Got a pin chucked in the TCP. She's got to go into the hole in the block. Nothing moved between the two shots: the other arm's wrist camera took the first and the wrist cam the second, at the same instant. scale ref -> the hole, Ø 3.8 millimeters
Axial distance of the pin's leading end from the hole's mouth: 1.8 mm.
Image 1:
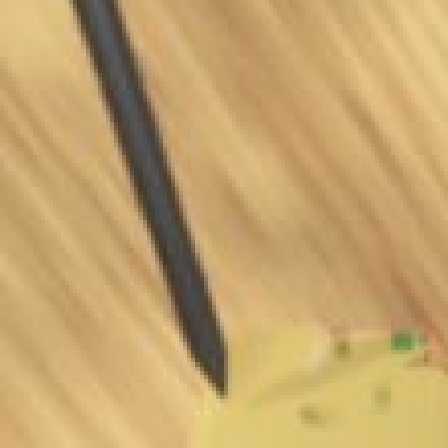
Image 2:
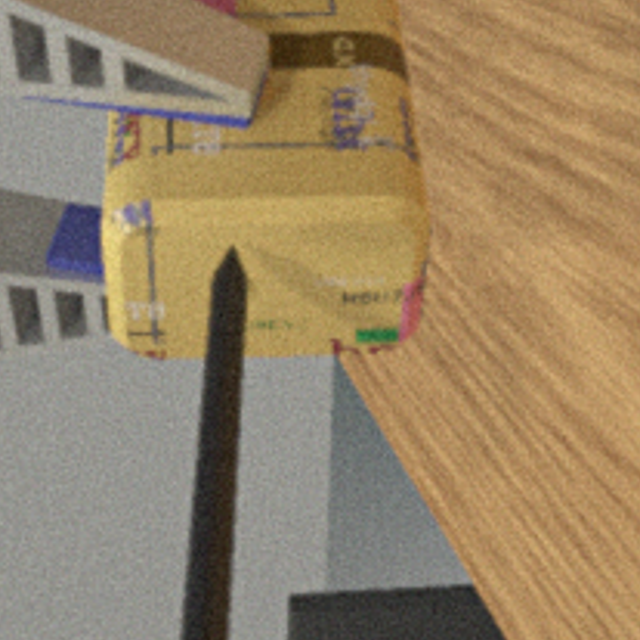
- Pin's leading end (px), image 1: (224, 399)
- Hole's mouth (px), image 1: (320, 414)
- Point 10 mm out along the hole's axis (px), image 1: (320, 314)
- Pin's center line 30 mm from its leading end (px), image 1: (120, 81)
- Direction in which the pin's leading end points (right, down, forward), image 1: [0.22, 0.85, 0.47]
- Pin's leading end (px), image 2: (232, 246)
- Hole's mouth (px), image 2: (239, 289)
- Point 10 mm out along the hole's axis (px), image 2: (241, 375)
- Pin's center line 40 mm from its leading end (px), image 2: (208, 585)
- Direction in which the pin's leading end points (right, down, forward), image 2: [0.02, -0.47, 0.89]
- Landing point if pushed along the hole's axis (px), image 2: (231, 232)
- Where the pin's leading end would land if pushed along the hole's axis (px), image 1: (224, 416)
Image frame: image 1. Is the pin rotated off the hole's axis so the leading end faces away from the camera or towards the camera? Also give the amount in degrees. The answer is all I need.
Away, 3°
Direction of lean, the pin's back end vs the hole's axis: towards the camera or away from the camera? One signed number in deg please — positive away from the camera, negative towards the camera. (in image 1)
-3
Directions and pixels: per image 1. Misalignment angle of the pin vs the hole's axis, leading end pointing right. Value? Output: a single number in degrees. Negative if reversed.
13
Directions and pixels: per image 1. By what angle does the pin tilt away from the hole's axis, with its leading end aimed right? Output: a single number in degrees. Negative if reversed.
13
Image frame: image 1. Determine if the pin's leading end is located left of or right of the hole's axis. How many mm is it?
Left, 8.5 mm
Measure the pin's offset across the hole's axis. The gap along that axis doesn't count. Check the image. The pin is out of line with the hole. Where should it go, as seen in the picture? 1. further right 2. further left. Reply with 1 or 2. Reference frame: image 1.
1
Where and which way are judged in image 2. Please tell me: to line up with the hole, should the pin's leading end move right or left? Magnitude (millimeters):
Right, 0.6 mm
